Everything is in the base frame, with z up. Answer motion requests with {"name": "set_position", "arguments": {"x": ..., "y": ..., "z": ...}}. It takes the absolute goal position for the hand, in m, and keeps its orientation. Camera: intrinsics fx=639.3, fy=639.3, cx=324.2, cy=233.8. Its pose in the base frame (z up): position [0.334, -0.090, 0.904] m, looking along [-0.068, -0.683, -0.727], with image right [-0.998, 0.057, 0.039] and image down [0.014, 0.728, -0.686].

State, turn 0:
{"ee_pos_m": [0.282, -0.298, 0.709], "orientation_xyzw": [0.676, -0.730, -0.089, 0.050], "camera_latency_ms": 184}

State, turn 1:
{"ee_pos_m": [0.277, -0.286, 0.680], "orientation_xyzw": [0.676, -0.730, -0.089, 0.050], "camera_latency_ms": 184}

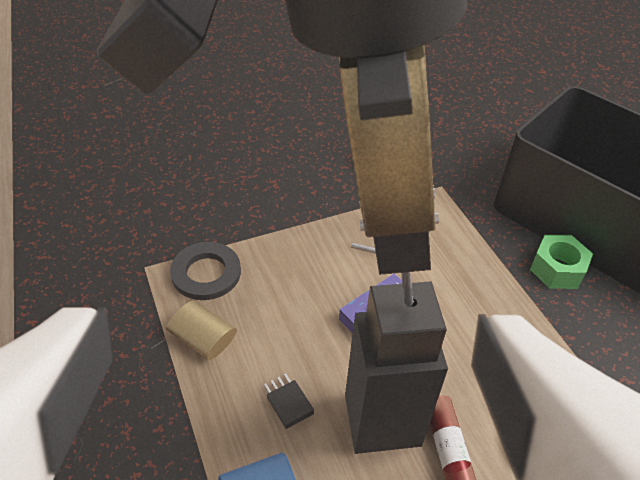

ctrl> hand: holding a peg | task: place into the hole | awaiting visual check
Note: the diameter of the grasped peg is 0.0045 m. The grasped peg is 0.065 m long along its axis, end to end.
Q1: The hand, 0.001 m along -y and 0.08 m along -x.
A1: {"name": "set_position", "arguments": {"x": 0.197, "y": -0.287, "z": 0.680}}
